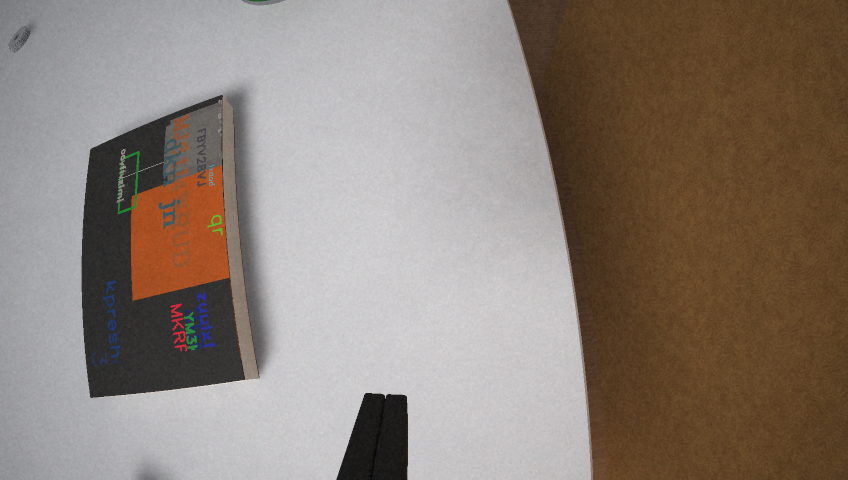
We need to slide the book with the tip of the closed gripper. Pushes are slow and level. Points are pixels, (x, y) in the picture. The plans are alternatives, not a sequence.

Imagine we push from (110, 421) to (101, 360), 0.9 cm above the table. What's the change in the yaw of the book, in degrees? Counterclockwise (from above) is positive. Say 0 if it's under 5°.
-8

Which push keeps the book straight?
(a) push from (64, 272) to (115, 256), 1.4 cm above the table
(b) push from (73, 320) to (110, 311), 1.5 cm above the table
(a)

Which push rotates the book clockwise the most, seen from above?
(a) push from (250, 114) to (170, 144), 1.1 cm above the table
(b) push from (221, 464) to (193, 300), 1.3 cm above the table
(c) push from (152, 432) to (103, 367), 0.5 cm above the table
(c)

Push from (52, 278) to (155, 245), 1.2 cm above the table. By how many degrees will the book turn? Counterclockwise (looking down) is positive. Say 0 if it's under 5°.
0

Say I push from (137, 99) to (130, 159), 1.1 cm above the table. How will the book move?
It slides along with almost no turn.

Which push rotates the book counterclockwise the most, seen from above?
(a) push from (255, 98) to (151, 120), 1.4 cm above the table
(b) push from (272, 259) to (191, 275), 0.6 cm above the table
(a)

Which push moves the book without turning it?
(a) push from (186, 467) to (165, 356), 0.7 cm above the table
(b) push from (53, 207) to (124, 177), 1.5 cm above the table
(a)

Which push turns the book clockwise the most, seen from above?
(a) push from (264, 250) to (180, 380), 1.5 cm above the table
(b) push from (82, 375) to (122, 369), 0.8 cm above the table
(a)
